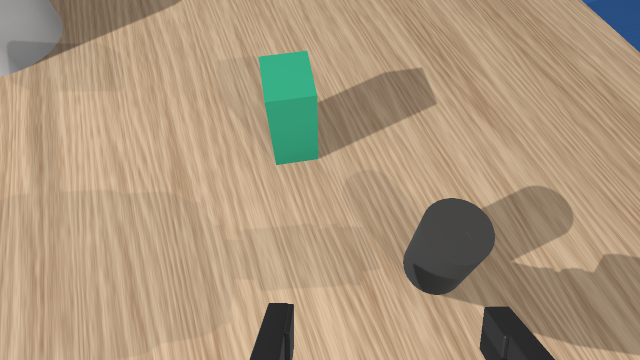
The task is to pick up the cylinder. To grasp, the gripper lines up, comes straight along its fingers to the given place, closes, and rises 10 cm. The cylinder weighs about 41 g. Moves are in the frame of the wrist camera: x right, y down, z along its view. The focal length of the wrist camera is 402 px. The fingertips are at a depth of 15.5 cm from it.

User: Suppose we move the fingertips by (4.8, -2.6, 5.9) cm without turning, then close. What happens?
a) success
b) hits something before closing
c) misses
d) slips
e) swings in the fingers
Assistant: a

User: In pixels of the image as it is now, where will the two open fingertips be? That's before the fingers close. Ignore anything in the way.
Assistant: (391, 235) and (527, 237)

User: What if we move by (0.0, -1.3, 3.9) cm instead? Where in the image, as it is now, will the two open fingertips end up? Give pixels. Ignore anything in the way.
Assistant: (299, 267) and (448, 270)

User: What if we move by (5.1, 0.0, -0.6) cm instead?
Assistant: (430, 330) and (626, 333)

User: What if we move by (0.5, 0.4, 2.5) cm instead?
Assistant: (309, 314) and (470, 317)

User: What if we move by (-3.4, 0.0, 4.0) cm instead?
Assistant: (229, 295) and (378, 297)
